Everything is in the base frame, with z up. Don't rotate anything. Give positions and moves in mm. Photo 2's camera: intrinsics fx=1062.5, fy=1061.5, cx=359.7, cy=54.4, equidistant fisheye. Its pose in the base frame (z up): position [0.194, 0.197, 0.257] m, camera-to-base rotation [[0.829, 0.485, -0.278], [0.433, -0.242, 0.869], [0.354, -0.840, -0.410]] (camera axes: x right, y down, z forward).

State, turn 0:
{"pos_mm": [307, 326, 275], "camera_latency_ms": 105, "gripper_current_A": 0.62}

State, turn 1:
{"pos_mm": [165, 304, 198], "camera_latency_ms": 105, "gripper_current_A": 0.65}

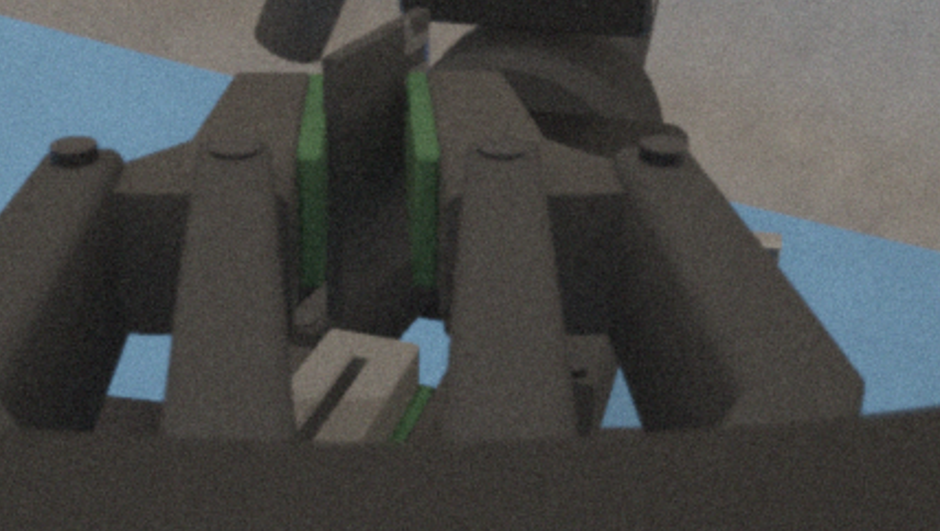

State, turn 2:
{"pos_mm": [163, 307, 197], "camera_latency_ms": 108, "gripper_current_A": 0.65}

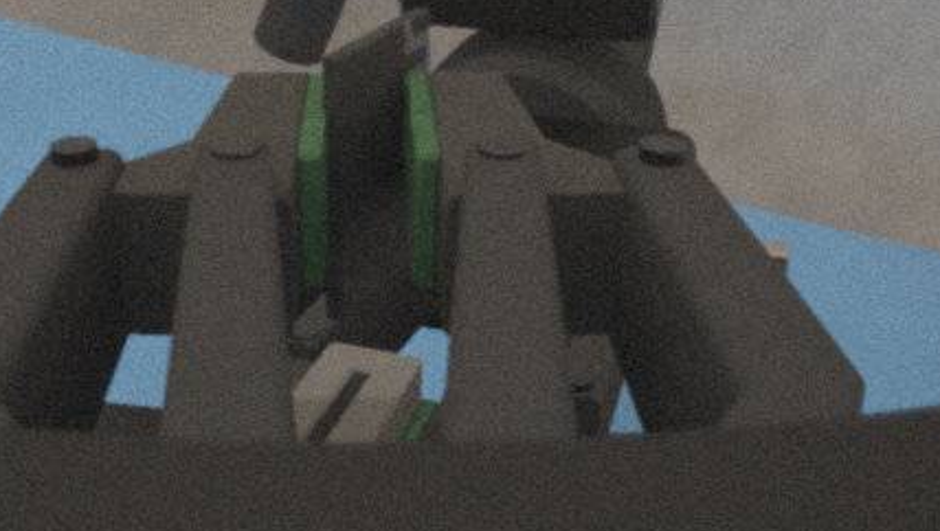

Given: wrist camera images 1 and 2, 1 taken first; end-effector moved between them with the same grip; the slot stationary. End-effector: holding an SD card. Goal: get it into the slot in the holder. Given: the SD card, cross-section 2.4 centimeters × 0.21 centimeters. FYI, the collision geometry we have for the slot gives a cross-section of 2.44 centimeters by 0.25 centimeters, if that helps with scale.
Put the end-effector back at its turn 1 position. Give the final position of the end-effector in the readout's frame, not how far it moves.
[165, 304, 198]

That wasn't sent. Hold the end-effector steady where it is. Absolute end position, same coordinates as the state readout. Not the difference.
[163, 307, 197]

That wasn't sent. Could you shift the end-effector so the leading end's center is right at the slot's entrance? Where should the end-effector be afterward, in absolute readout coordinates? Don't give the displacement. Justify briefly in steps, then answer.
Now at [163, 307, 197]
Move by [3, -2, -22]
x: 163 + 3 = 166
y: 307 - 2 = 305
z: 197 - 22 = 175
Final answer: [166, 305, 175]

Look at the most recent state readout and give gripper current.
0.65 A
